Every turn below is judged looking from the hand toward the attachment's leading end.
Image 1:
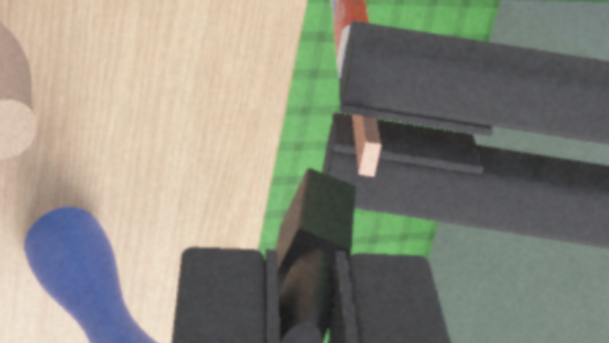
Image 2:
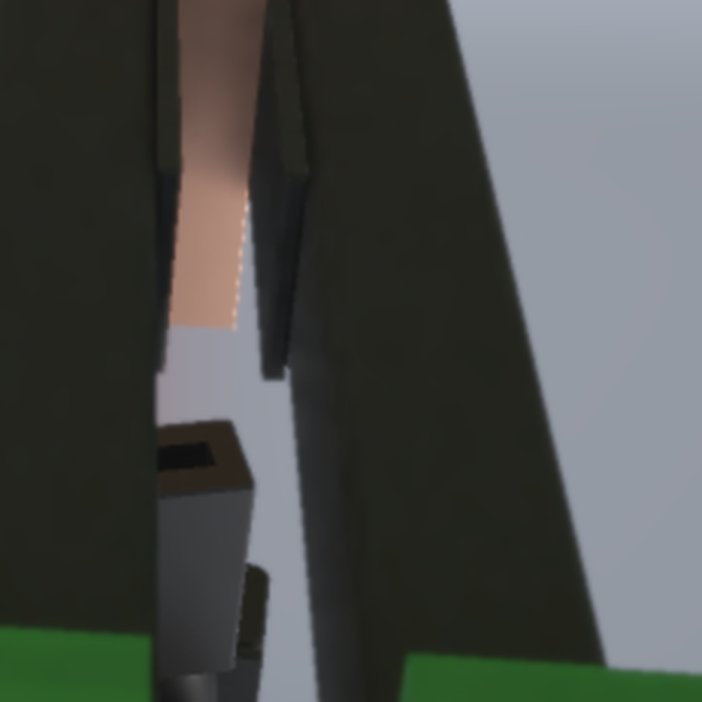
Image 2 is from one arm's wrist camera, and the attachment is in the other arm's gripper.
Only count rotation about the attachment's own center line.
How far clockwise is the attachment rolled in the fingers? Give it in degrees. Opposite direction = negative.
+19
